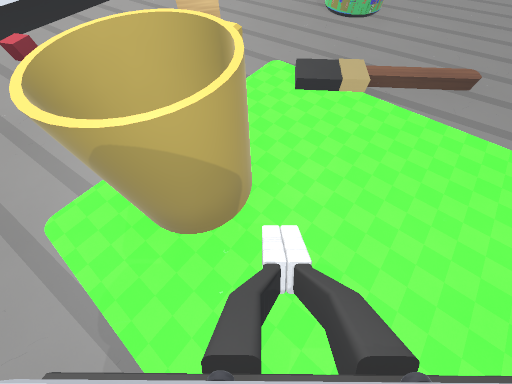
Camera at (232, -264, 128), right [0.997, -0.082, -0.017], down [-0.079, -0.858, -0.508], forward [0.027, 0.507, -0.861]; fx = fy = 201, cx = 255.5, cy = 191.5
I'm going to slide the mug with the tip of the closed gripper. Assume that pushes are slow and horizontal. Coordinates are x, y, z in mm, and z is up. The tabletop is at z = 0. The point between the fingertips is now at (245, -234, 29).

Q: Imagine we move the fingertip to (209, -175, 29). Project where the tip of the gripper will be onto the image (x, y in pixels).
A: (211, 153)

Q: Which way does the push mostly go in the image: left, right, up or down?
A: up

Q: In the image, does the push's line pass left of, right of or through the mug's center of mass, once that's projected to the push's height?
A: Right of it

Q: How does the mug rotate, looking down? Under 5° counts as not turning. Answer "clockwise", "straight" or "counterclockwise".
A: counterclockwise

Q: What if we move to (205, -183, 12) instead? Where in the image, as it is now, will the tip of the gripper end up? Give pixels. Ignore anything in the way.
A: (210, 179)

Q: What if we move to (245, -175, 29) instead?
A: (266, 150)

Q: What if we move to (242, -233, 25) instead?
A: (272, 240)
